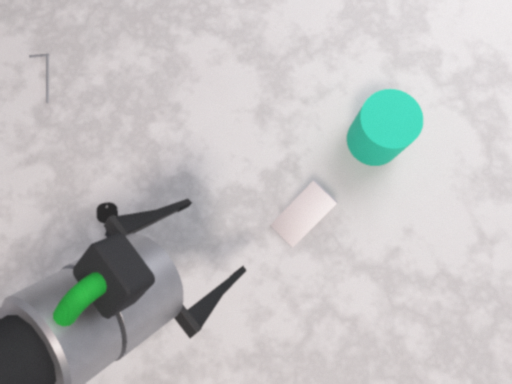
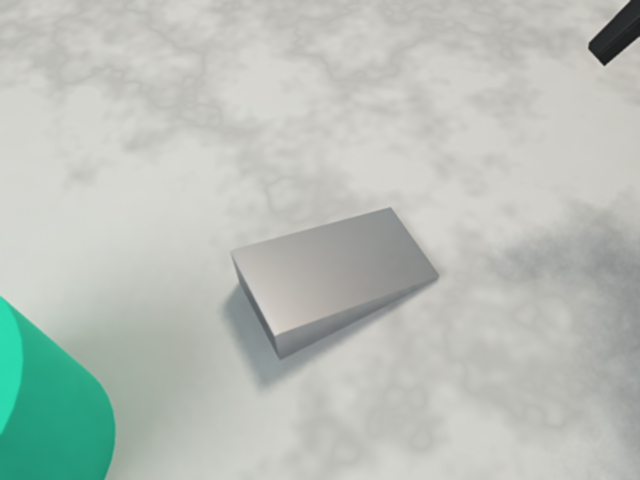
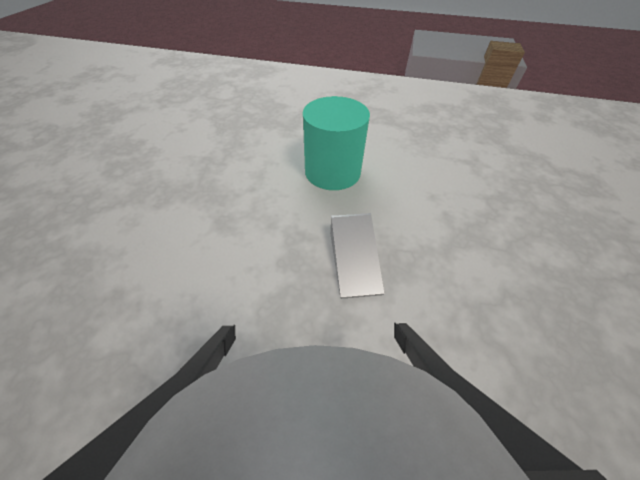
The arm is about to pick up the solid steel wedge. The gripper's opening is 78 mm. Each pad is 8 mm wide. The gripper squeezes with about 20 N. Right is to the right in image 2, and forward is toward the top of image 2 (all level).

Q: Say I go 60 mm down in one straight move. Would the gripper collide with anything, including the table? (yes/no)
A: no
